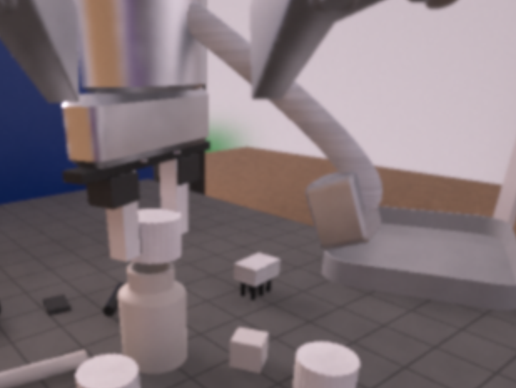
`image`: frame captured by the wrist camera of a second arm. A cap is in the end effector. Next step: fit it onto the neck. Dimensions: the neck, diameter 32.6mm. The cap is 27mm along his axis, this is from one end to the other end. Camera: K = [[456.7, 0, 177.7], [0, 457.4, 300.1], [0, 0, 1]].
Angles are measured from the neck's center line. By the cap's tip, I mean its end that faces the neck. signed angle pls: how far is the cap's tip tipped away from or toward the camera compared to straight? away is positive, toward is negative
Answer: -2.8°
